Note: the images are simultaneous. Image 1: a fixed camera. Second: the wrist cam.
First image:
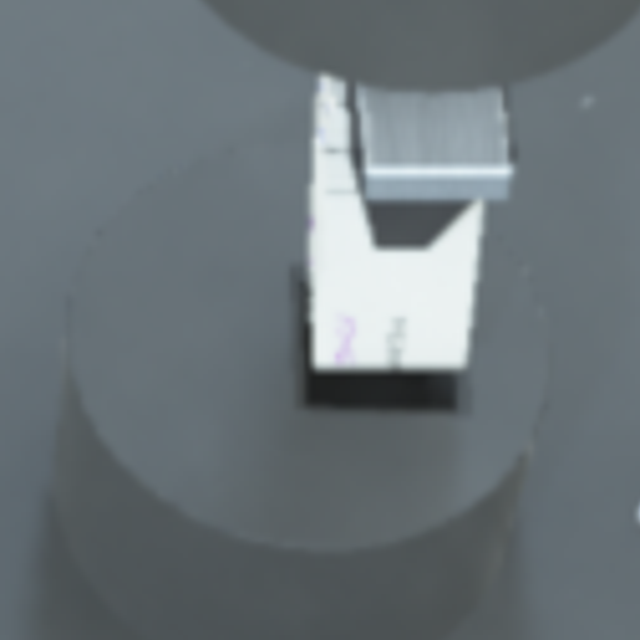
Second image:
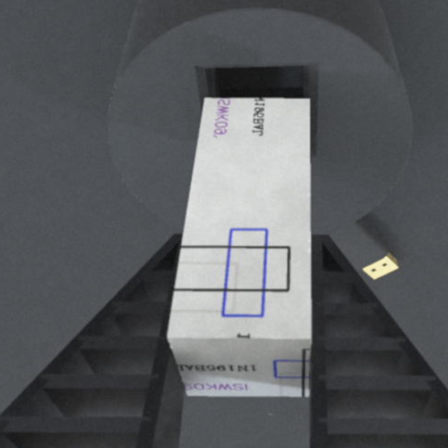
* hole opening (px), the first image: (380,339)
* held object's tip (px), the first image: (386,307)
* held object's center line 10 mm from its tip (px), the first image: (389,266)
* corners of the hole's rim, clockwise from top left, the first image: (302,274), (450,280), (460,405), (307,400)
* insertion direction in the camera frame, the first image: [-0.08, 0.65, 0.76]
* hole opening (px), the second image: (260,114)
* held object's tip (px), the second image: (259,136)
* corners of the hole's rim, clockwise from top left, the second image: (204,73), (310,70), (308,150), (215,153)
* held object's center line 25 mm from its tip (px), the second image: (254,218)
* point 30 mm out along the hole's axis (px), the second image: (260,201)
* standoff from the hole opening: 8.5 mm
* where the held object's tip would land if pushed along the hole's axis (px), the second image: (259,114)
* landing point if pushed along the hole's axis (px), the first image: (379,338)

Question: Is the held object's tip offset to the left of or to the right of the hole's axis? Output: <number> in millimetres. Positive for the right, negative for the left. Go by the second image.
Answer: -0.1

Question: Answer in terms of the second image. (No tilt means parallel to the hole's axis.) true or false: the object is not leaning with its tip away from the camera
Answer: true

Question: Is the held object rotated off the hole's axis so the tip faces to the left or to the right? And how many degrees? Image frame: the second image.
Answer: 3° right

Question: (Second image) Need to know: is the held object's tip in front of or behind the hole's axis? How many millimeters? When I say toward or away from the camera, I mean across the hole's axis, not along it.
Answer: 0.1 mm behind

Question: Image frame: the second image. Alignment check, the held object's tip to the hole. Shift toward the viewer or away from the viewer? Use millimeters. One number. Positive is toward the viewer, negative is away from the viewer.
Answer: 0.1

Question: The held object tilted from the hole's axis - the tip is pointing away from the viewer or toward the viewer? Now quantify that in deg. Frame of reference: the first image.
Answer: 2° toward

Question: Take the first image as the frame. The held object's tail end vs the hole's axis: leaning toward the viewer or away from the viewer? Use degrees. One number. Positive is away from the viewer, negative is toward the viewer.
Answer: 2
